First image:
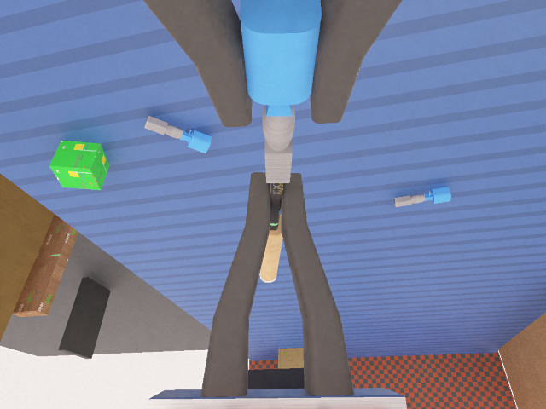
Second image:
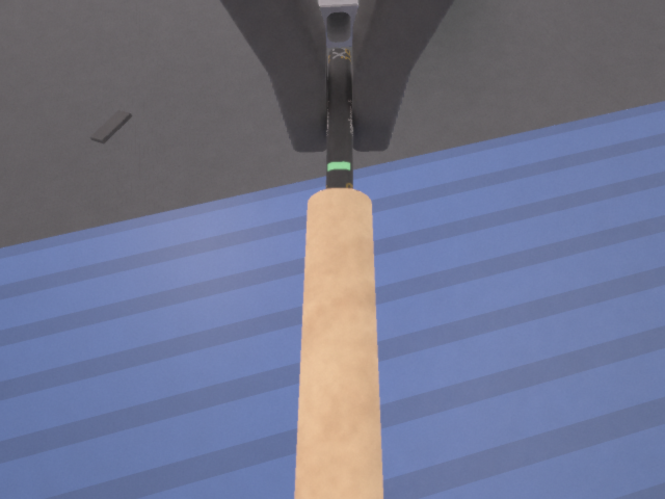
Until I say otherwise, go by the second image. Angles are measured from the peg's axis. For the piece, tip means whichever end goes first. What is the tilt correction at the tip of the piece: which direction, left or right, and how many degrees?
Left, 2.8°
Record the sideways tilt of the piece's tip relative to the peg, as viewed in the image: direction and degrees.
Right, 2.8°
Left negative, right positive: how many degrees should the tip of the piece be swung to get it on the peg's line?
-2.8°
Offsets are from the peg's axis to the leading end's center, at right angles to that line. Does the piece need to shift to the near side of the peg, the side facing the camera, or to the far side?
far
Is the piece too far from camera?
No
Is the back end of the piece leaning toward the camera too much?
Yes
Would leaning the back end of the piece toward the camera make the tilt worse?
Yes
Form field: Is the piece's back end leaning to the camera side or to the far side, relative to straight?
The back end leans 4.5° to the camera side.
